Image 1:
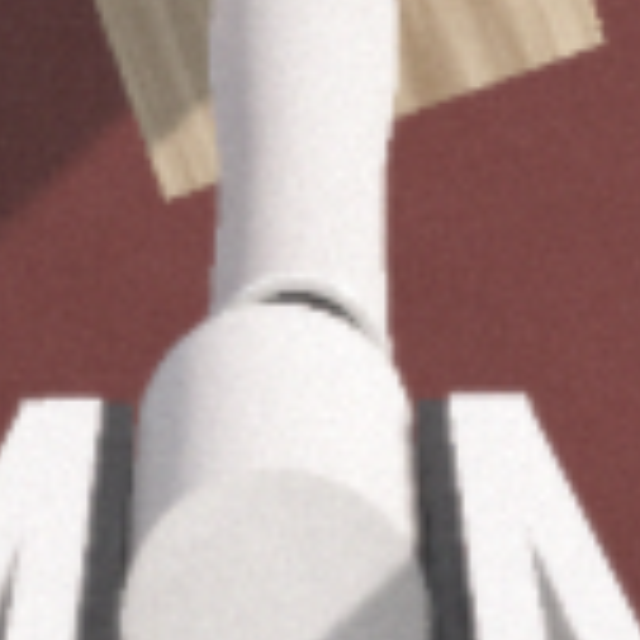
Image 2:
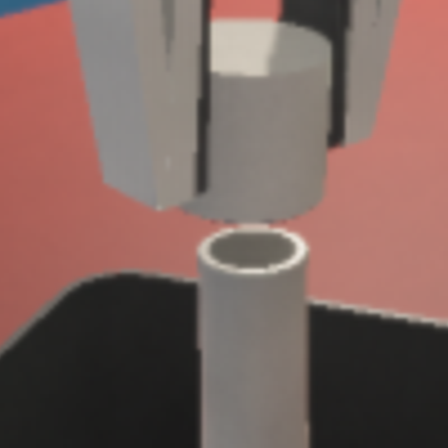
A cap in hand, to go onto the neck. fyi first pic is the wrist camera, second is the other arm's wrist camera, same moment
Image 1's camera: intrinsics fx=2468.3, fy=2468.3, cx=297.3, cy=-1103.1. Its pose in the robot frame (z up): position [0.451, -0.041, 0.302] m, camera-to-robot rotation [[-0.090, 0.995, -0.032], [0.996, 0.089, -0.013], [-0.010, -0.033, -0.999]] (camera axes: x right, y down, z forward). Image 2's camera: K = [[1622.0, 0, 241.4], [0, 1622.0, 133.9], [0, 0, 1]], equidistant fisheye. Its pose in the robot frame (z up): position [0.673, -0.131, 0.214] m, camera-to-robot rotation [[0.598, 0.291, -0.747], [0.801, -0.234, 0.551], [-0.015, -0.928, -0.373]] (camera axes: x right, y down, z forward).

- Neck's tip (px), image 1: [297, 367]
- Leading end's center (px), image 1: [274, 438]
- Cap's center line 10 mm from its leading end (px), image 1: [275, 544]
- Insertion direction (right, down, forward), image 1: [0.01, 0.03, 1.00]
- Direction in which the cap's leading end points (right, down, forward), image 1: [-0.01, 0.00, 1.00]
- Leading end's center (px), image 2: [244, 190]
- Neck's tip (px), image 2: [252, 248]
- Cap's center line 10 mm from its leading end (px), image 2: [246, 105]
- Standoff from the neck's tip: 7.6 mm
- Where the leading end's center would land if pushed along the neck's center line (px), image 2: [245, 253]
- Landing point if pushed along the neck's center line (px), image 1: [276, 371]
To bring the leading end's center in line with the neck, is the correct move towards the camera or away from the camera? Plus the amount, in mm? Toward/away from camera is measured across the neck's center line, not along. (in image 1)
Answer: 0.3 mm towards
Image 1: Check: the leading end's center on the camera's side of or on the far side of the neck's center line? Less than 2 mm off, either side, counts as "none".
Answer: none
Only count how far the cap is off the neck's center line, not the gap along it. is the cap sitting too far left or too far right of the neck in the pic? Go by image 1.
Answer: too far left
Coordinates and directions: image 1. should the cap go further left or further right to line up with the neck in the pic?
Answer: further right
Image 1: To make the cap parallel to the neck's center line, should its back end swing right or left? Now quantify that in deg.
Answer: 1° left
